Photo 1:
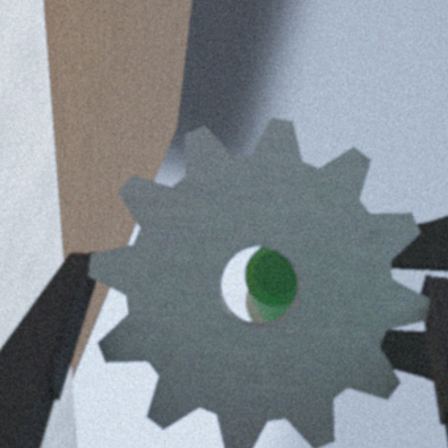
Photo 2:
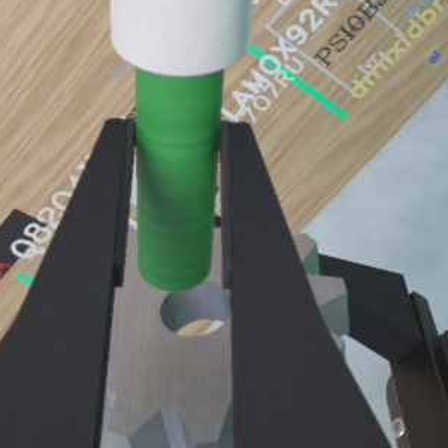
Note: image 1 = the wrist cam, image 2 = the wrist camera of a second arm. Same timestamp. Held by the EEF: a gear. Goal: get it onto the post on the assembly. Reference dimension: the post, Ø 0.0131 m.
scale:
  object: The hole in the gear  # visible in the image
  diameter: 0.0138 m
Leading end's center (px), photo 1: [259, 284]
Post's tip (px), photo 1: [275, 273]
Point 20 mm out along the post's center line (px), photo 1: [272, 255]
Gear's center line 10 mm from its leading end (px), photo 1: [259, 287]
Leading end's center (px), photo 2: [195, 307]
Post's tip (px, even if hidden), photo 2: [174, 270]
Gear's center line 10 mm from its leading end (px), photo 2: [202, 343]
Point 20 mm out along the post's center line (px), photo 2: [172, 342]
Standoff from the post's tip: 12.5 mm
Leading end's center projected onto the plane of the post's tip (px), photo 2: [198, 261]
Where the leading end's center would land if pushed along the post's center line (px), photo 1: [263, 293]
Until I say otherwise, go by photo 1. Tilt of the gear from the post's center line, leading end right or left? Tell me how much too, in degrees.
Left, 3°
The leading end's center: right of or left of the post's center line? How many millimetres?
Left, 2.5 mm
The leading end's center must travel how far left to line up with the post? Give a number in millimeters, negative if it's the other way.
-2.5
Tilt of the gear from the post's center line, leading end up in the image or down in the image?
Up
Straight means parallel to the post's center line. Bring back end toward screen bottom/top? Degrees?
Toward screen top, 10°
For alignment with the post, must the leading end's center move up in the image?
Yes
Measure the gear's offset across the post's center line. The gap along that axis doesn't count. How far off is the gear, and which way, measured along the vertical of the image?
4.1 mm toward the bottom
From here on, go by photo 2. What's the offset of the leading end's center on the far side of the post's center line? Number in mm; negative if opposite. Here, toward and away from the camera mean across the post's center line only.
2.3
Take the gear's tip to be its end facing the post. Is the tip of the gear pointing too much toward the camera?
No
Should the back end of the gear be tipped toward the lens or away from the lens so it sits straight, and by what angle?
Away from the lens, 3°
